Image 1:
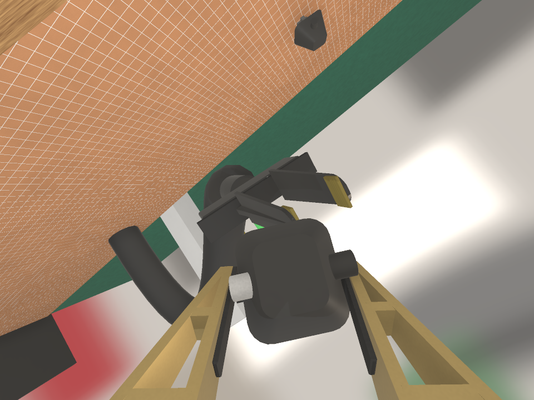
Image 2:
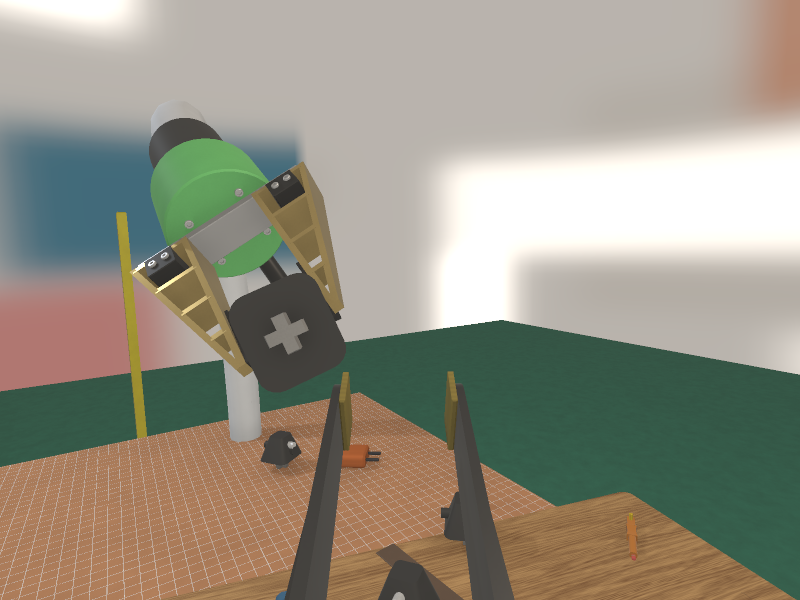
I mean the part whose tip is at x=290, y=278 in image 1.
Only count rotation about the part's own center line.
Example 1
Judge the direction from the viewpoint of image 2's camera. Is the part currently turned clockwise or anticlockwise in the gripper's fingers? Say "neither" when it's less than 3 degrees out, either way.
Clockwise
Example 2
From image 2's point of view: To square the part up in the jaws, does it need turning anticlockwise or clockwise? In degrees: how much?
10.0 degrees anticlockwise
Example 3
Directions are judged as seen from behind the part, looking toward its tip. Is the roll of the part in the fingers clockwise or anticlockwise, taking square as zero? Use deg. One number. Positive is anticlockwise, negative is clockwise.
10.0
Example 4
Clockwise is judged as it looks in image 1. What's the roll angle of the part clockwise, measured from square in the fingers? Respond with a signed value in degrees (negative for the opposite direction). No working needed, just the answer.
-10.0
